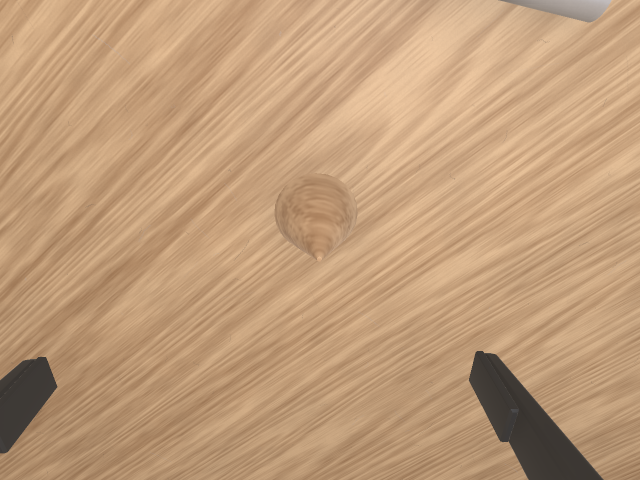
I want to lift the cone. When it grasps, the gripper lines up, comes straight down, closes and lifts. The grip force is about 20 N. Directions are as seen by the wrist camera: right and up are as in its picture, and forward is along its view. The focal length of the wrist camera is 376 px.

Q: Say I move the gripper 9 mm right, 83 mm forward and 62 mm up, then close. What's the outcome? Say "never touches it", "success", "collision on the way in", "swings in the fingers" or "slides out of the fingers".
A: never touches it

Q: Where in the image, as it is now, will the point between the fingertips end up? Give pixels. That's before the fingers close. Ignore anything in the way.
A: (310, 178)

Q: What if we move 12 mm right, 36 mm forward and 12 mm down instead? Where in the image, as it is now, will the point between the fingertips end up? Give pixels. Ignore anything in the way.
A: (314, 366)

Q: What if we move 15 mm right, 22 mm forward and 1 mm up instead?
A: (323, 341)

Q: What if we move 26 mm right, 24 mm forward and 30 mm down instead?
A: (359, 436)

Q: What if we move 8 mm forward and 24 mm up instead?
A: (270, 272)
